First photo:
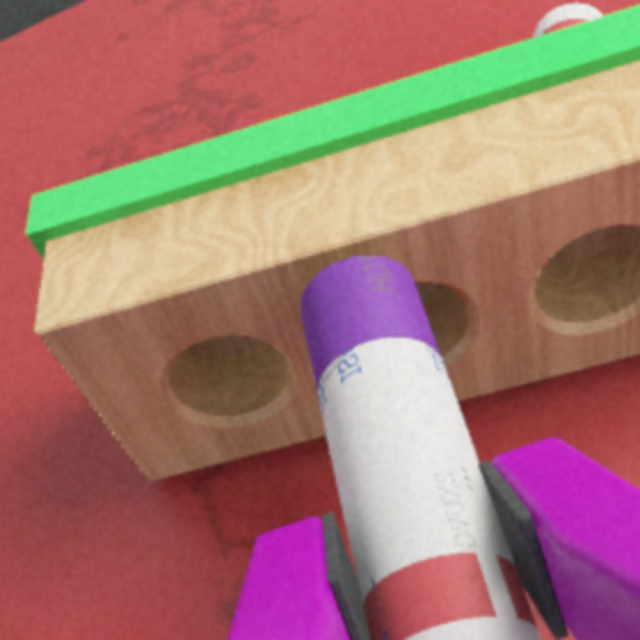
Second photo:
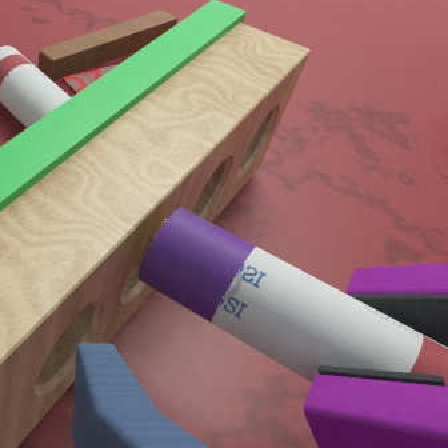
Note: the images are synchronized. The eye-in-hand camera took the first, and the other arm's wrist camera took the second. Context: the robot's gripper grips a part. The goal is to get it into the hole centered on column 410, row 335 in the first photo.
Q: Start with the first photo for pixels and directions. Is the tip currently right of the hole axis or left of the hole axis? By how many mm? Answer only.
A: 6.8 mm left
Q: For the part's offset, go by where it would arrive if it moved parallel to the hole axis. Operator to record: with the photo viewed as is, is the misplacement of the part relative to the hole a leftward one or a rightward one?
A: Leftward
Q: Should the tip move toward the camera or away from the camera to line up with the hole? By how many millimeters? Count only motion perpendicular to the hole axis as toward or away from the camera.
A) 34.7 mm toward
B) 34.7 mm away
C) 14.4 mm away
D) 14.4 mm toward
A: C
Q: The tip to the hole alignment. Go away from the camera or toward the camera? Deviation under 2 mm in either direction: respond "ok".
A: Away
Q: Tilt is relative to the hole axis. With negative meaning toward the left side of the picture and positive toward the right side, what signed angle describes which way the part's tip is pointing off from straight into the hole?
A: -2°
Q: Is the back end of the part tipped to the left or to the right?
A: right
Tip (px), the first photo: (357, 299)
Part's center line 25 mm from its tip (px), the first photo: (392, 423)
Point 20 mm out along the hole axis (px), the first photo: (436, 425)
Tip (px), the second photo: (159, 243)
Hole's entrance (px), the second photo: (149, 261)
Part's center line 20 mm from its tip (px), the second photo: (244, 290)
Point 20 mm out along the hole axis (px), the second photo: (223, 306)
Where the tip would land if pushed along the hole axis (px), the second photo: (147, 236)
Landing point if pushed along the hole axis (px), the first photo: (354, 286)
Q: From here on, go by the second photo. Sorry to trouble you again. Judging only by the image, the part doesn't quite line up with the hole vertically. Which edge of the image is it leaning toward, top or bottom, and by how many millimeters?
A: Top, 4.9 mm
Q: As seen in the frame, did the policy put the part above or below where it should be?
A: Above
